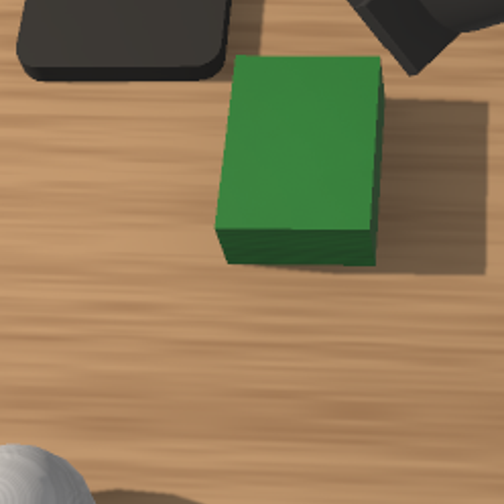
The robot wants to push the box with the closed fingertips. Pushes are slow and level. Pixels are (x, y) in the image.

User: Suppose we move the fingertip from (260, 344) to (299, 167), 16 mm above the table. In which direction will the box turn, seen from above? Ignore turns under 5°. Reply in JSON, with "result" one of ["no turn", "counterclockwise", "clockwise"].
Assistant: {"result": "no turn"}
